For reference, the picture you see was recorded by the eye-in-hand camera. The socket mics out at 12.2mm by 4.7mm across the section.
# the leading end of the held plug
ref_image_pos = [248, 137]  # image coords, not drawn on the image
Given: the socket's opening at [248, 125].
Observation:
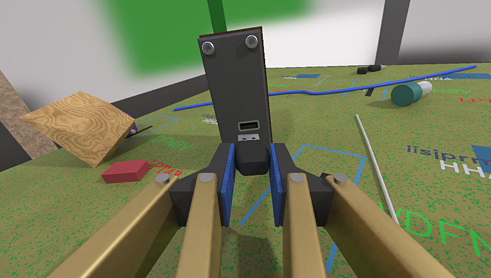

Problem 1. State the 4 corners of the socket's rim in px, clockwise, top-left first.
[239, 123], [257, 121], [258, 127], [240, 129]

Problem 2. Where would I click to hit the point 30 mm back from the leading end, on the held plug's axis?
[254, 167]

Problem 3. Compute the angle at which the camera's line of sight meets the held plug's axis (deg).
27.8 deg

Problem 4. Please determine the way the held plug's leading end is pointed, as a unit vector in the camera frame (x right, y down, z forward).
[-0.12, -0.47, 0.88]

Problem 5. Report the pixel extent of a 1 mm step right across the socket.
1.5

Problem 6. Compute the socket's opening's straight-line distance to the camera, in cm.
13.1 cm

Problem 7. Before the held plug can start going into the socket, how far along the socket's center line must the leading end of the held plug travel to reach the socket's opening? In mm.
18.4 mm

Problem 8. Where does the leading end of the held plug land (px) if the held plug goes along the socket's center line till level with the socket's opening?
[248, 124]

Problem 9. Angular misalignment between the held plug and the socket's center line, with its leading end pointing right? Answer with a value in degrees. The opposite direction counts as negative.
-6.7

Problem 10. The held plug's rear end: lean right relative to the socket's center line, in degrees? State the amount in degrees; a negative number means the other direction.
6.7

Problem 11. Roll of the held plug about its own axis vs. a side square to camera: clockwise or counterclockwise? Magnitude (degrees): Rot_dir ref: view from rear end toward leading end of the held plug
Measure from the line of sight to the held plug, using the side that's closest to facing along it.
Clockwise, 9.6 deg

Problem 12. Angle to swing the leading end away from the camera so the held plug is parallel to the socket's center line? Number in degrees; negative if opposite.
-1.2

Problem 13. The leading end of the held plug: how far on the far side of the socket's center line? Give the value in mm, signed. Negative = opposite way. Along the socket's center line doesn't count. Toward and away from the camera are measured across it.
-0.7

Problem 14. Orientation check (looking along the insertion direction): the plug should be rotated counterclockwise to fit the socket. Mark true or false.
True
